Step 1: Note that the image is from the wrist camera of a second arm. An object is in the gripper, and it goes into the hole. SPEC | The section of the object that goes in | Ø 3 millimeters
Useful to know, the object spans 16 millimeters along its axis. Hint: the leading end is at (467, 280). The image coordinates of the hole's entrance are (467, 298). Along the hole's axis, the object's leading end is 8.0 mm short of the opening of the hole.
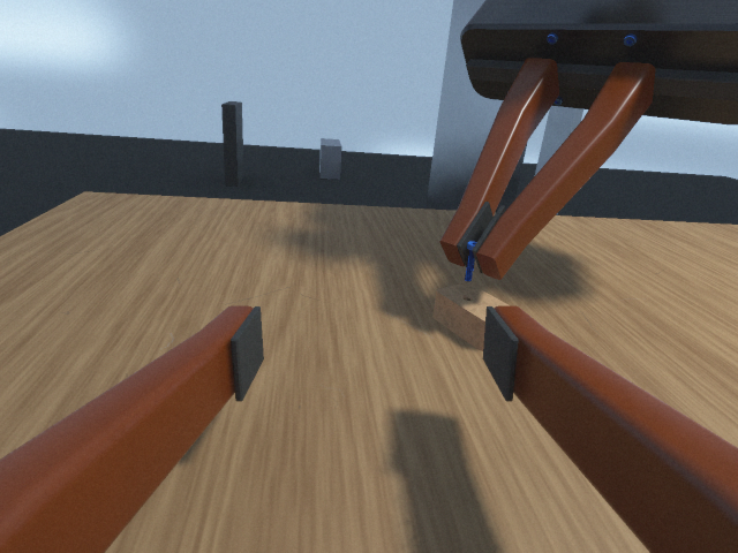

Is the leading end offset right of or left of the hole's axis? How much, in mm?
1.0 mm left
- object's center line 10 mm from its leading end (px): (471, 258)
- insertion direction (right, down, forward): [-0.08, 0.91, 0.40]
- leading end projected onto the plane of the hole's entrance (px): (464, 297)
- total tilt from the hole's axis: 0 deg
